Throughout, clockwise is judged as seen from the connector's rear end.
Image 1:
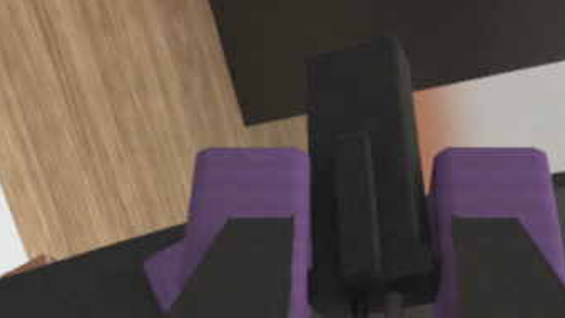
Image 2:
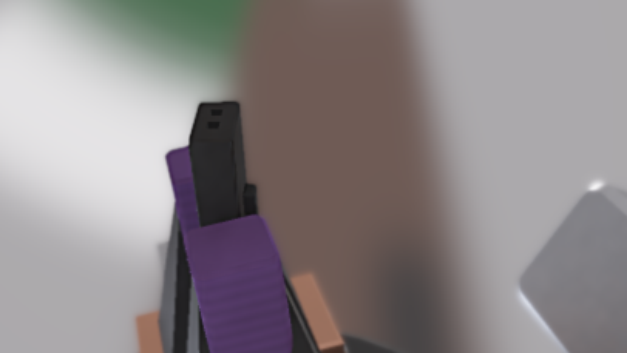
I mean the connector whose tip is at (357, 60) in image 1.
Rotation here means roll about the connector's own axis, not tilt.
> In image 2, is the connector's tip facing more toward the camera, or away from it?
toward
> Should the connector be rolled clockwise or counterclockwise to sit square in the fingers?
clockwise
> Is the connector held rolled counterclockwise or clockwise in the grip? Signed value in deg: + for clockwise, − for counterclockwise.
-19
